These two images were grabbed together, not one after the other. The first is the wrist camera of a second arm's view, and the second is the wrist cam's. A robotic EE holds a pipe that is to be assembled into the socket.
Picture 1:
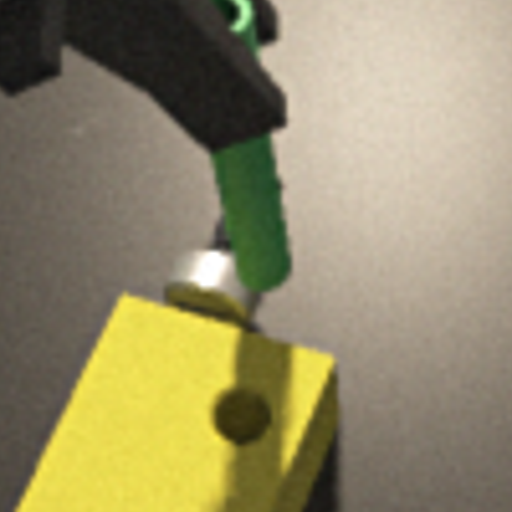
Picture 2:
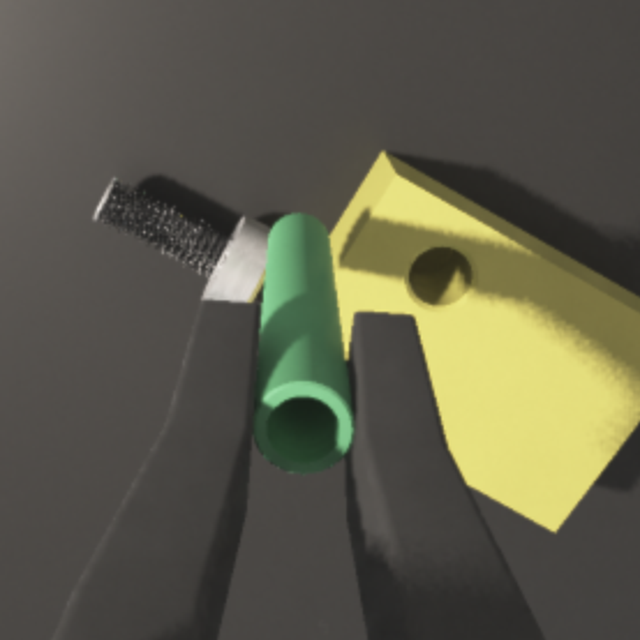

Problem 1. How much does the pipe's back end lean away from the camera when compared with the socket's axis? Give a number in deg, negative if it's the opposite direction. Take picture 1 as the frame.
0

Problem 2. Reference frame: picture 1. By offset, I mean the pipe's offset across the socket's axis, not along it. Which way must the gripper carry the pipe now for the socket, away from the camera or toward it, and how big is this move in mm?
Toward the camera, 30.0 mm.

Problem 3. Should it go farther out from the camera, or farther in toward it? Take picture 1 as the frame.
Farther in toward the camera, 30.0 mm.

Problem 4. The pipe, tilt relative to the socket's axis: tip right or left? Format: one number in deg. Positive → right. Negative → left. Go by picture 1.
1
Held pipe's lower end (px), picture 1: (264, 267)
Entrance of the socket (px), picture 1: (241, 414)
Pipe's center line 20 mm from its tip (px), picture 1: (254, 216)
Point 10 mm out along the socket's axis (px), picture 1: (236, 393)
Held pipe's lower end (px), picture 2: (299, 242)
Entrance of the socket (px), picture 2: (441, 278)
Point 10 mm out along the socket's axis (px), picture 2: (448, 292)
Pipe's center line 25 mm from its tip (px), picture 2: (299, 281)
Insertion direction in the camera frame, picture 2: [0.08, -0.26, 0.96]
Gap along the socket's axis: 9.7 mm
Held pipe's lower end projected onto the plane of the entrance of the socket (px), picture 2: (298, 231)
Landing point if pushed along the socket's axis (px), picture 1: (268, 290)

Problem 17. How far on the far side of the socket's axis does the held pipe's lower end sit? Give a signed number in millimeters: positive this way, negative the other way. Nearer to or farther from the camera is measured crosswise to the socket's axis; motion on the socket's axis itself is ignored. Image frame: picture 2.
-19.0

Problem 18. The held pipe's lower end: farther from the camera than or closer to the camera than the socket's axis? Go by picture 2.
Closer
